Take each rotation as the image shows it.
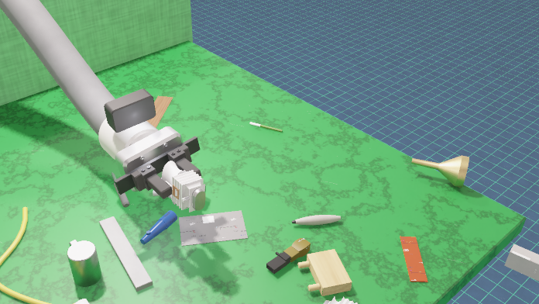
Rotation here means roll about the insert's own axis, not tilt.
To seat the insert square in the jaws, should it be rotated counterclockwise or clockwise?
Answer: counterclockwise
